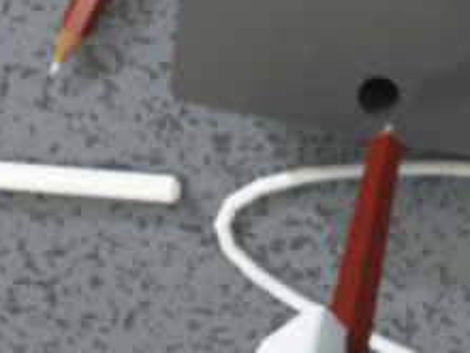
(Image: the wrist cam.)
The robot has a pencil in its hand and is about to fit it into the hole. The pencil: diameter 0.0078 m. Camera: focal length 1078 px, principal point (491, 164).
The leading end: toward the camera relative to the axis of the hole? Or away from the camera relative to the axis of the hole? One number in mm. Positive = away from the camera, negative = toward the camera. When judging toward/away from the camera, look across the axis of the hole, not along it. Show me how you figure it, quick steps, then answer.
Leading end at (390, 126), hole at (378, 97)
Gap along the axis ≈ 16.9 mm
Pushed straight in, it lands at (393, 100)
Its miss has a component of 0.6 px away from the camera
Scale that way ≈ 3.97 px/mm
Offset = 0.6 / 3.97 = 0.2 mm
=> +0.2
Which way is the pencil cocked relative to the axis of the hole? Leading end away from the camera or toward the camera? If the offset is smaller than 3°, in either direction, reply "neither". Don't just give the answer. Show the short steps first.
Leading end at (390, 126)
50 mm back along its center line: (370, 222)
If it were straight, that would be at (376, 228)
The difference has a component of 5.5 px toward the camera
At about 4.96 px/mm, that's 5.5 / 4.96 = 1.1 mm
Its tail end leans asin(1.1 / 50) = 1° that way, so its leading end points away from the camera
=> neither
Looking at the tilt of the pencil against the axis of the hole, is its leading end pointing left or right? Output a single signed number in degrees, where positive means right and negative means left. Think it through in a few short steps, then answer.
Leading end at (390, 126)
50 mm back along its center line: (370, 222)
If it were straight, that would be at (376, 228)
The difference has a component of 6.8 px left
At about 5.58 px/mm, that's 6.8 / 5.58 = 1.2 mm
Its tail end leans asin(1.2 / 50) = 1° that way, so its leading end points right
=> +1
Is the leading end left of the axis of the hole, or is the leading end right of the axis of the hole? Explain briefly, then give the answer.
Leading end at (390, 126), hole at (378, 97)
Gap along the axis ≈ 16.9 mm
Pushed straight in, it lands at (393, 100)
Its miss has a component of 15.1 px right
Scale that way ≈ 4.24 px/mm
Offset = 15.1 / 4.24 = 3.6 mm
=> Right
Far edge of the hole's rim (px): (375, 117)
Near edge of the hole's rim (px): (381, 76)
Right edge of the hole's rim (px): (400, 100)
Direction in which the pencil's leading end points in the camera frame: [-0.02, -0.38, 0.93]
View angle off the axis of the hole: 20°
